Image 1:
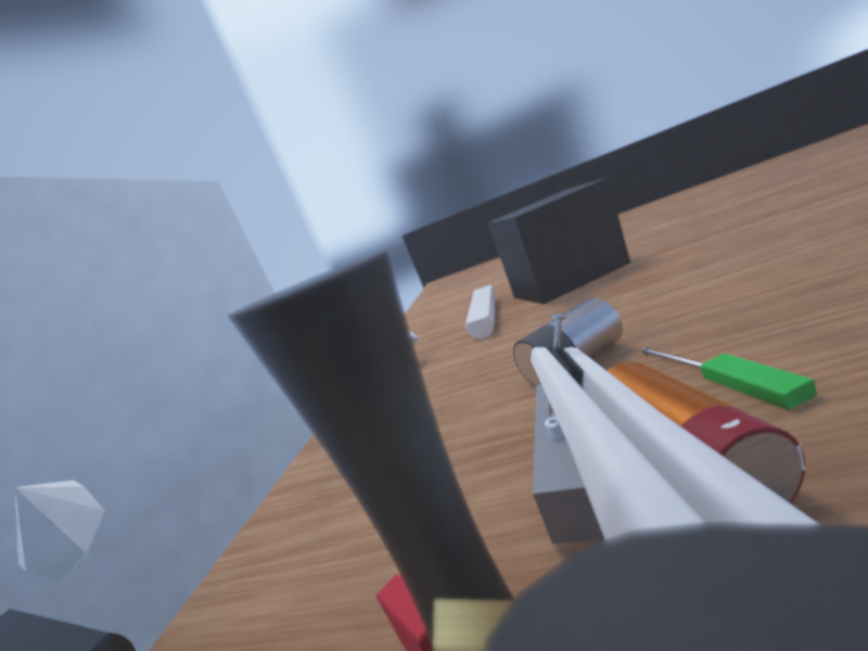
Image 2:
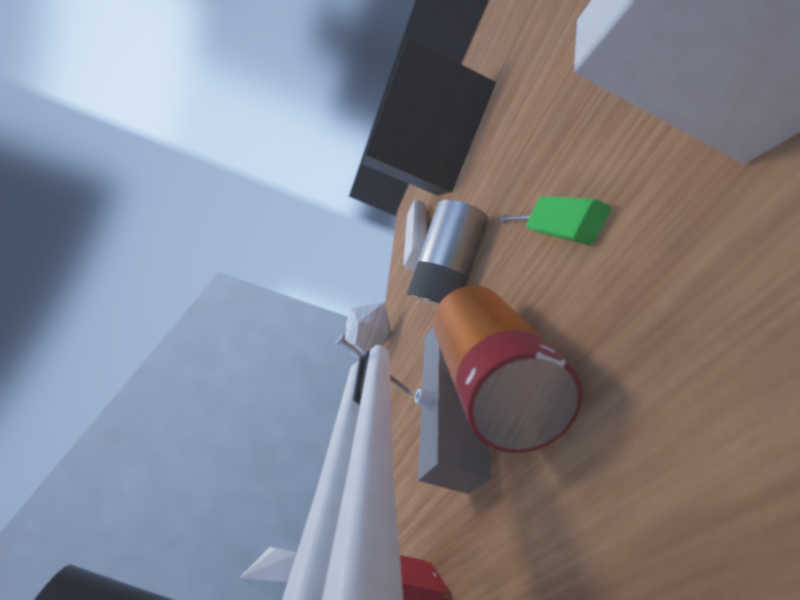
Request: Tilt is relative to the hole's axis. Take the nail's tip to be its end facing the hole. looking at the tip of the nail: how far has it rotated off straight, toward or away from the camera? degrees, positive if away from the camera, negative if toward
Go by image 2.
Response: +14.0°
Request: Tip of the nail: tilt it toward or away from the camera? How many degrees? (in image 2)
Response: Toward, 14.0°
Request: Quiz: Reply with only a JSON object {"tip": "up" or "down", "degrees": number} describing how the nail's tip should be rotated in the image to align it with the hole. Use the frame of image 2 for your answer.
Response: {"tip": "up", "degrees": 17.1}
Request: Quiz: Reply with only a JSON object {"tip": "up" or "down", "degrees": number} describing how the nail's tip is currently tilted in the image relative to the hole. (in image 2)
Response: {"tip": "down", "degrees": 17.1}
